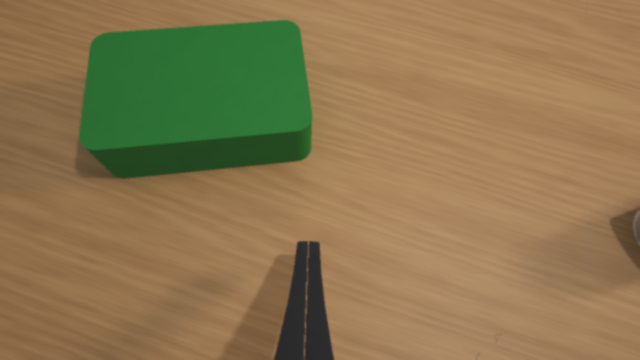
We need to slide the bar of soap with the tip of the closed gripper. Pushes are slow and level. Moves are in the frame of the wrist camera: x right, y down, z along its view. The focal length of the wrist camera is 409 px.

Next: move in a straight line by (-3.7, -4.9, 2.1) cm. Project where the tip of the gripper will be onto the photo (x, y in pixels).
(216, 113)

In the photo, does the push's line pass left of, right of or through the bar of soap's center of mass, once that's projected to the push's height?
Through it

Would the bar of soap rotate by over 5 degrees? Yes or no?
No
